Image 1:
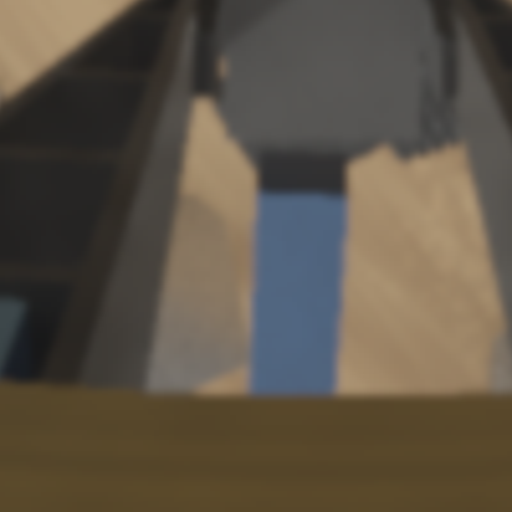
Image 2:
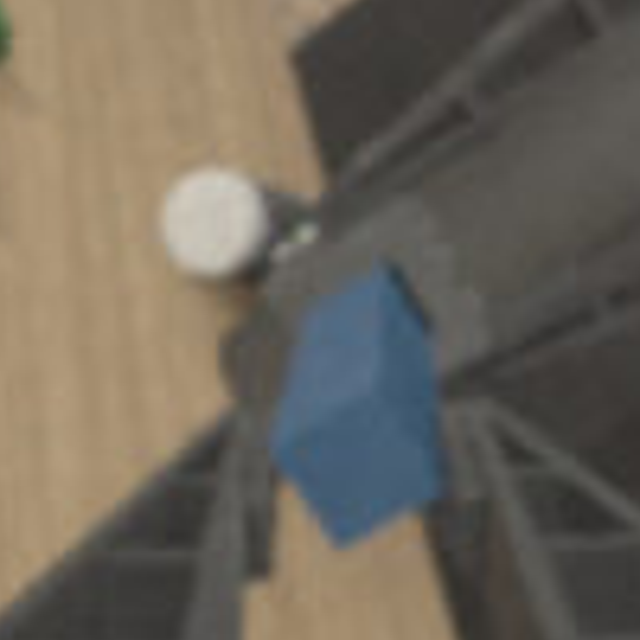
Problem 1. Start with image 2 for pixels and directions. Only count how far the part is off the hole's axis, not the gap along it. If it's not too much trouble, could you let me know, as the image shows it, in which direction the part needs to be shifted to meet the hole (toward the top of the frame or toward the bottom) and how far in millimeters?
Toward the bottom of the frame, 2 mm

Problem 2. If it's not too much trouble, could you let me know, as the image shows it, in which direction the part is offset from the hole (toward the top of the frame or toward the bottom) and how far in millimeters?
Toward the top of the frame, 2 mm

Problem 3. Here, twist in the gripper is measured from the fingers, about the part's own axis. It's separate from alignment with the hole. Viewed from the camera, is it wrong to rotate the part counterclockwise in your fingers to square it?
Yes

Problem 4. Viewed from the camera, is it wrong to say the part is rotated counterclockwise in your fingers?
No

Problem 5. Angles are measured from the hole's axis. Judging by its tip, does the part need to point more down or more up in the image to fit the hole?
up

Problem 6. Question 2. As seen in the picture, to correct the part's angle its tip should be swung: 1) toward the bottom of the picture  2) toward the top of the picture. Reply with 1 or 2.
2

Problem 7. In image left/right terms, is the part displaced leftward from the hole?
Yes

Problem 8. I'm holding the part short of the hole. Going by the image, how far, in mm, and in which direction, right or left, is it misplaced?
1 mm, left
